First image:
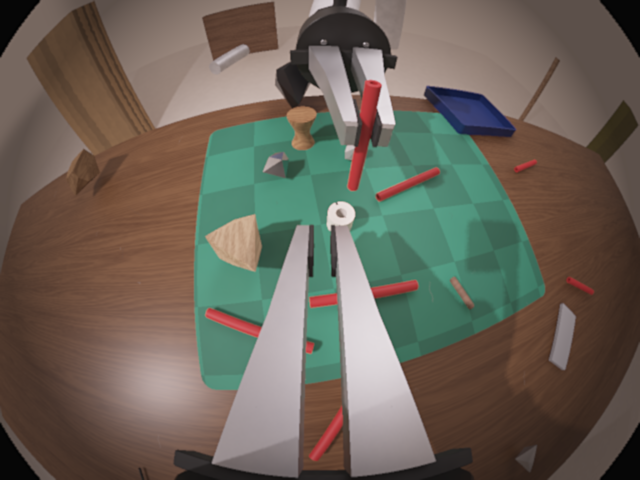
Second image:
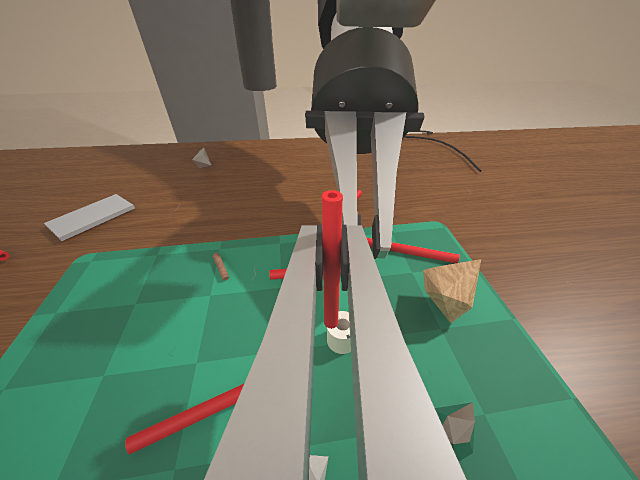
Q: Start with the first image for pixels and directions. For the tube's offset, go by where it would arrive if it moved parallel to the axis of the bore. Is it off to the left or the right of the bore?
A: right

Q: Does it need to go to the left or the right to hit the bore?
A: left

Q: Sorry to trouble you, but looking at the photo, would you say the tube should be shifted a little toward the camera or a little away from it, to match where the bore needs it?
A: toward

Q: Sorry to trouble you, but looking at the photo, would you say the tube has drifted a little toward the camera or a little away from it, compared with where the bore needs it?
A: away
